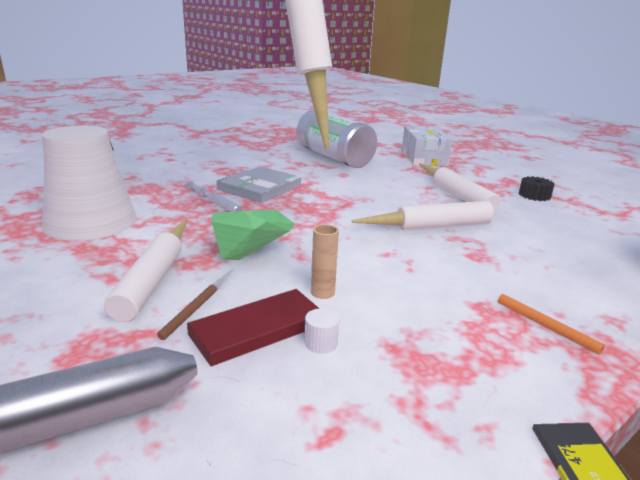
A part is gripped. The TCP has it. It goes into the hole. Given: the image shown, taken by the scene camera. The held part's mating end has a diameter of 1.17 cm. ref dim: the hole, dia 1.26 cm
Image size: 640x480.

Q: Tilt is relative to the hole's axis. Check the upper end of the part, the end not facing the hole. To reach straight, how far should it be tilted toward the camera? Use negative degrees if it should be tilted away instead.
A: 13°

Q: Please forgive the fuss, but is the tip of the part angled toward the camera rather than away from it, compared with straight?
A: Yes

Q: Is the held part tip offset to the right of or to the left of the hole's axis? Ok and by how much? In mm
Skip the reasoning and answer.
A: Left, 1.6 mm

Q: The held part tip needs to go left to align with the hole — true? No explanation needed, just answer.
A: No

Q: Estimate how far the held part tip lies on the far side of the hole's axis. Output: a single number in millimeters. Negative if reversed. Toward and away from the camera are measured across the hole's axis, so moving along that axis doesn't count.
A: 3.8

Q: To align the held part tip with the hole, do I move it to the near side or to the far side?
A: Near side

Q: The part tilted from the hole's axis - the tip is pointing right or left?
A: Right

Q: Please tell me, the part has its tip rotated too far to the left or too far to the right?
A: Too far to the right.

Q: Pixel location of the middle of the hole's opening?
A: (326, 229)

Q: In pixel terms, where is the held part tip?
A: (327, 148)

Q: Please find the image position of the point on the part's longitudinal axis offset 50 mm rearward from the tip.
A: (312, 54)

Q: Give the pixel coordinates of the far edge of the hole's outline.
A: (326, 225)

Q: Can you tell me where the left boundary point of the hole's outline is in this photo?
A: (315, 229)

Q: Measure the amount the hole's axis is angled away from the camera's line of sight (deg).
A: 65°

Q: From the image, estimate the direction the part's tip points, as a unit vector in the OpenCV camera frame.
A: [0.16, 0.96, 0.22]

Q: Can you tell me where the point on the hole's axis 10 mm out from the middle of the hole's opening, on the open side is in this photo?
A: (326, 213)

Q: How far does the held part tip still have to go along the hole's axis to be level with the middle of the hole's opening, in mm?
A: 47.0 mm

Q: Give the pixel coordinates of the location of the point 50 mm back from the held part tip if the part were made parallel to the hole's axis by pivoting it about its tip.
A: (331, 52)

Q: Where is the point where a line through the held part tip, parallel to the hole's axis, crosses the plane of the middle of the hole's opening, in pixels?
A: (323, 226)

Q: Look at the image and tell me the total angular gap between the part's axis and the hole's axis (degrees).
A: 17°
